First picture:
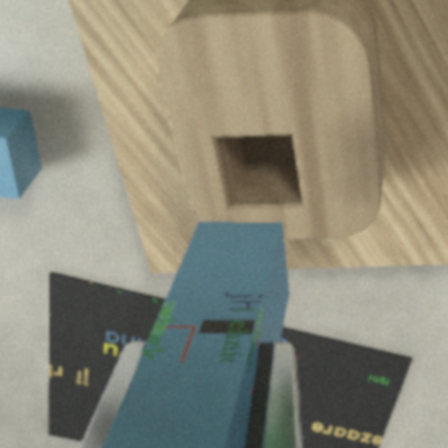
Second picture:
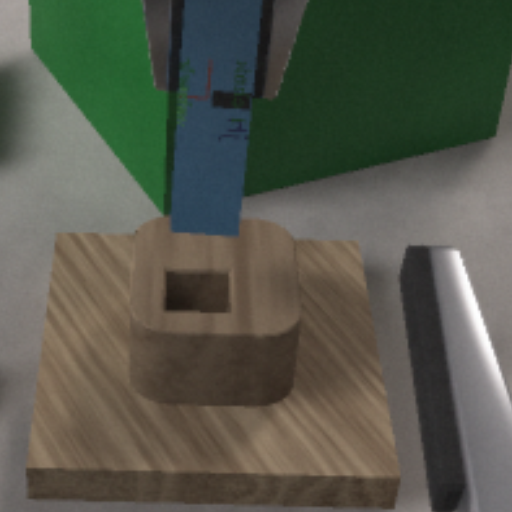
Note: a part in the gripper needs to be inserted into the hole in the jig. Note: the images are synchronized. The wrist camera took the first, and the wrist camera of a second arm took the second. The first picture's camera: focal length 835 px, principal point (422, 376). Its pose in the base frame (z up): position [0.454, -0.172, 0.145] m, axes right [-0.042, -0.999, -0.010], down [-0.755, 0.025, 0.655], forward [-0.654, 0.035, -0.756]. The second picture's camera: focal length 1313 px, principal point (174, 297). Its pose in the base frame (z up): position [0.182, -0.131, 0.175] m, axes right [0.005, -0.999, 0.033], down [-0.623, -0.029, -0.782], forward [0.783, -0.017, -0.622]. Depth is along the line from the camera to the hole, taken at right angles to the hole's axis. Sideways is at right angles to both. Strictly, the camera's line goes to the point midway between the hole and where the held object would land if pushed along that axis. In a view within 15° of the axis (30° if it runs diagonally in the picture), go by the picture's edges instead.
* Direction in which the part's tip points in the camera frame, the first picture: [-0.01, -0.61, 0.79]
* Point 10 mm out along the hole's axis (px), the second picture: (200, 250)
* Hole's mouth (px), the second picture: (198, 290)
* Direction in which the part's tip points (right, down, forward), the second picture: [-0.06, 0.81, 0.58]
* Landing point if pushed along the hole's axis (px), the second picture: (200, 302)
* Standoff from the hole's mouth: 20.8 mm
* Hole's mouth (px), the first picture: (259, 172)
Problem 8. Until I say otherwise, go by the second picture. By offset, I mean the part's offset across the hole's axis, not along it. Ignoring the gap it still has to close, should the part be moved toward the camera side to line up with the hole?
No
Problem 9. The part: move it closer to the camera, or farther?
Farther
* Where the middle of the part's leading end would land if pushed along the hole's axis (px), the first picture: (265, 193)
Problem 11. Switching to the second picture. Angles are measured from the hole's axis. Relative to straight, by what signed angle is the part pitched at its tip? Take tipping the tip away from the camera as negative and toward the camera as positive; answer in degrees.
+3°
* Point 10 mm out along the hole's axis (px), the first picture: (250, 201)
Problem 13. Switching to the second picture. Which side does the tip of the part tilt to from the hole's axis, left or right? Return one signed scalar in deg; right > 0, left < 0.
-1
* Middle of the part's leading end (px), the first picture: (245, 258)
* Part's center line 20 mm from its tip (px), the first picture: (222, 332)
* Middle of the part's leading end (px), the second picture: (205, 216)
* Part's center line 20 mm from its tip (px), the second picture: (212, 121)
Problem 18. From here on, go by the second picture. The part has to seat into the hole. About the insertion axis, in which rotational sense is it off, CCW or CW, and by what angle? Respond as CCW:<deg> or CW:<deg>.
CW:3
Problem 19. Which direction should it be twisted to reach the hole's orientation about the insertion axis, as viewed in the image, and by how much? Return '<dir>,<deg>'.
counterclockwise,3
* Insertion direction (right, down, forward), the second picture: [-0.03, 0.78, 0.62]
